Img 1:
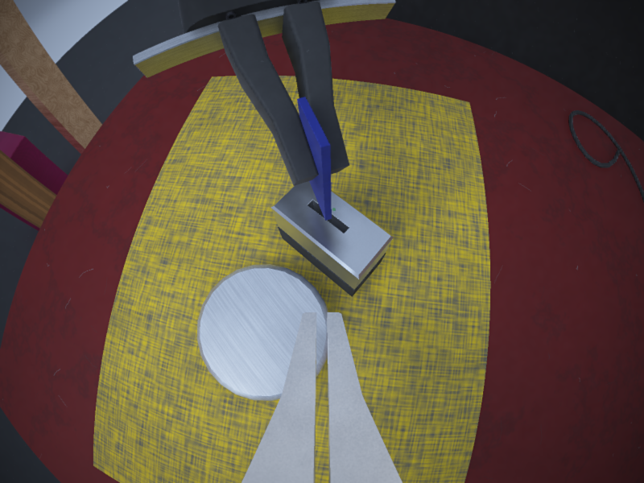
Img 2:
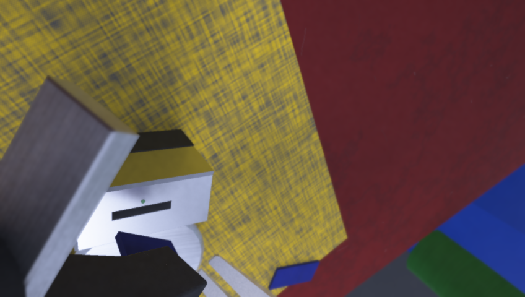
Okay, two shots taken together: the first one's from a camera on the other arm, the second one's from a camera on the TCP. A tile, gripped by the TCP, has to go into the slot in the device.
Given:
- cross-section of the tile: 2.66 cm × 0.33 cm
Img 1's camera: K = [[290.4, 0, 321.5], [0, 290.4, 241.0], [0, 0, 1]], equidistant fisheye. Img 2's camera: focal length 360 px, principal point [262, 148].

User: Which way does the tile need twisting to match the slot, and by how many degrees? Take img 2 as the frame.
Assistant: Counterclockwise, 29°
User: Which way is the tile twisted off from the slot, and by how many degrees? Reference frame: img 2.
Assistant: Clockwise, 29°
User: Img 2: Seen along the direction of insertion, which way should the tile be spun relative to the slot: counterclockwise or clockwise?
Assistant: It should be spun counterclockwise.
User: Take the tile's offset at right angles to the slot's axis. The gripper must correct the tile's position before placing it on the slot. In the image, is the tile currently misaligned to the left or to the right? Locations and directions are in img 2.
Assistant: To the left
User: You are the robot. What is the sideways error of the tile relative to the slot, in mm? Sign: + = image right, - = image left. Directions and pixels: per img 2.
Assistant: -4.5 mm
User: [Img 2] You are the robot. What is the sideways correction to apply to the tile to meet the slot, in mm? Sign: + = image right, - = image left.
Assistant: +4.5 mm
